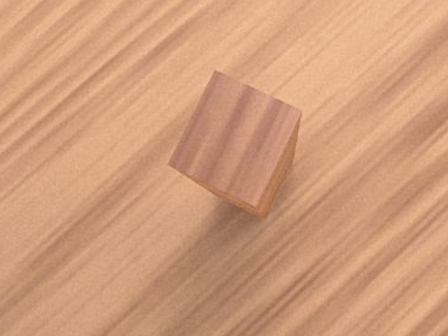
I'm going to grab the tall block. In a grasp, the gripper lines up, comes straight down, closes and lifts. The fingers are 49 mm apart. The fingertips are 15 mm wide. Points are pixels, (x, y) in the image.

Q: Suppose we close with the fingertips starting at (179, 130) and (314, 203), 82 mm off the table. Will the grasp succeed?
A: Yes
